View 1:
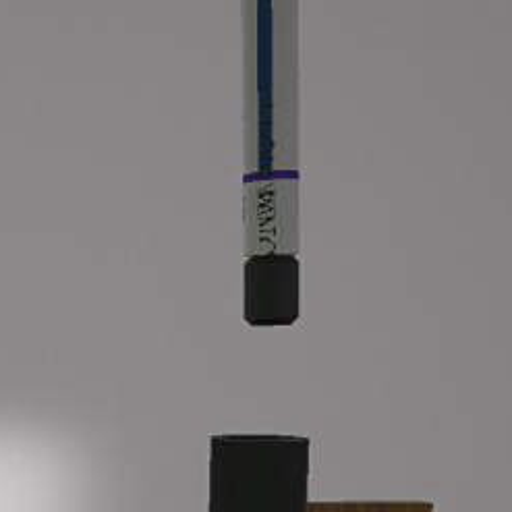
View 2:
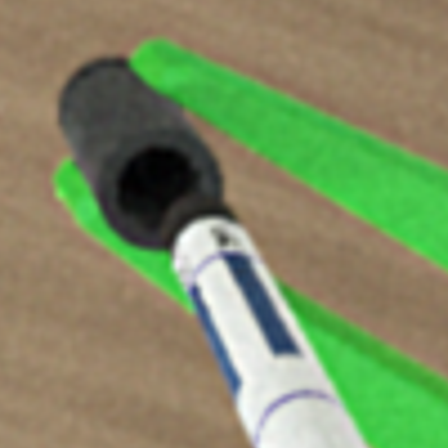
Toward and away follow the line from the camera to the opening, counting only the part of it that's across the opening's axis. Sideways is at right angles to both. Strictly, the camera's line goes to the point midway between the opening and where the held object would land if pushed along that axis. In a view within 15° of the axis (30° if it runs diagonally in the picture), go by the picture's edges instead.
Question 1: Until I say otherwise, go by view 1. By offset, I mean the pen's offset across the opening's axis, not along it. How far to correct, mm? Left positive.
1 mm
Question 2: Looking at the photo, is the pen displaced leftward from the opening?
No
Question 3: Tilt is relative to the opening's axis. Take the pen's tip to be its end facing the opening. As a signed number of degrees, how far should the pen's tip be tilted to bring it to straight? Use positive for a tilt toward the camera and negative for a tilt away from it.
+2.3°
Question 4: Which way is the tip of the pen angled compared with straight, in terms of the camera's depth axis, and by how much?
Away from the camera, 2.3°
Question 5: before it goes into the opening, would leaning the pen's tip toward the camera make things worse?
no
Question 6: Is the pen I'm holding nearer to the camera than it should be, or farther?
It's nearer than it should be.
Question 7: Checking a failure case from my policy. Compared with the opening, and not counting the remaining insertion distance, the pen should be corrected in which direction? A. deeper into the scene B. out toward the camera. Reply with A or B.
A
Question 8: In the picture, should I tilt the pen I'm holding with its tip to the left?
Yes
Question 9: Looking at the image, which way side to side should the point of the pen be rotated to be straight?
Left
